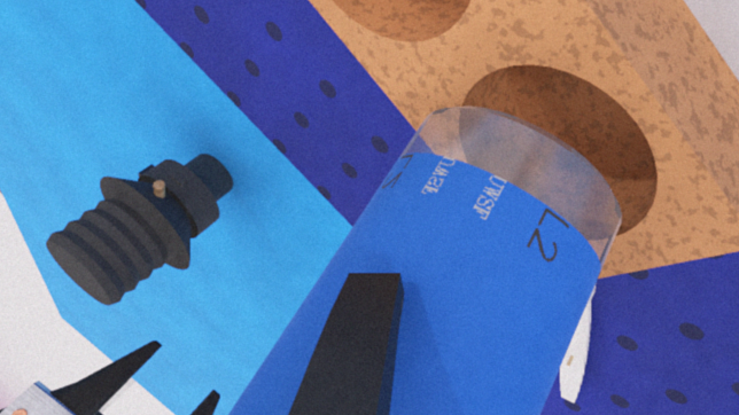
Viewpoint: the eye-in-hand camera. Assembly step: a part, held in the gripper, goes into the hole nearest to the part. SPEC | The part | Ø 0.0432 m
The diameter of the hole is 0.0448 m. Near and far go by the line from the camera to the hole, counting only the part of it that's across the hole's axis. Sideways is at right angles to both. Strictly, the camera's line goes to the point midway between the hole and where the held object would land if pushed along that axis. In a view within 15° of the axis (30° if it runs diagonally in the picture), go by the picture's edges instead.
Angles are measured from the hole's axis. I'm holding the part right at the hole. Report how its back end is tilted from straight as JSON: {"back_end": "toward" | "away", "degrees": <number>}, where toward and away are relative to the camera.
{"back_end": "away", "degrees": 18.7}
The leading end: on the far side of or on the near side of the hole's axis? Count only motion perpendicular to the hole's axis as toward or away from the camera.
near side
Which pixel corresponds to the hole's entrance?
[550, 159]
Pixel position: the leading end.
[521, 170]
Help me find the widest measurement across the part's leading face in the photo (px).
199
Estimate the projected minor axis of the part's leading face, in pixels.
80
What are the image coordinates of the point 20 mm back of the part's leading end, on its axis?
[473, 257]
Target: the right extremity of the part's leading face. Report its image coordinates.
[607, 219]
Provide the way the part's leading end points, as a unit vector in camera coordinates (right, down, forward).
[0.46, -0.77, 0.44]
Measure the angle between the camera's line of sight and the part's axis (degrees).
66.4
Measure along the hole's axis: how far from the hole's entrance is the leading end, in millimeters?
8.4 mm
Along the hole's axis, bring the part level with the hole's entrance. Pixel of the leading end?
[538, 146]
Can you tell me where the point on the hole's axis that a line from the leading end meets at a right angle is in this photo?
[533, 183]
